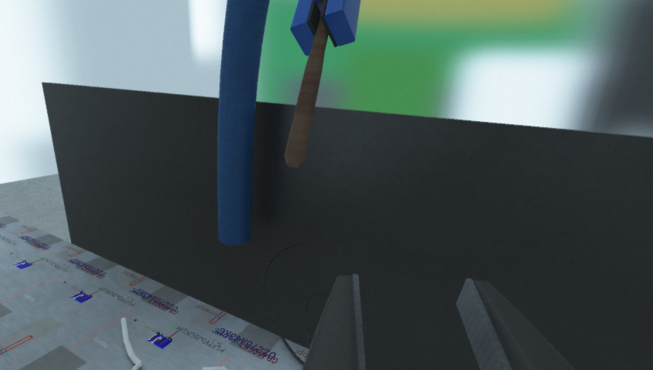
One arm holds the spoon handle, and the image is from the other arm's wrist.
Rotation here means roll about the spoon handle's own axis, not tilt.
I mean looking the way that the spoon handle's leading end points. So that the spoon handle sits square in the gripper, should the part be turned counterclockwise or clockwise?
Clockwise
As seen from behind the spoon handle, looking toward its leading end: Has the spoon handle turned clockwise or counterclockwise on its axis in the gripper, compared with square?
Counterclockwise
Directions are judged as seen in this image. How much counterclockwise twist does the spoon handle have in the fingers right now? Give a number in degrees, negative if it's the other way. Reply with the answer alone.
-22
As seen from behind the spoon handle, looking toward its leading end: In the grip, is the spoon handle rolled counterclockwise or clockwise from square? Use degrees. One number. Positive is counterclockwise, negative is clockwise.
22
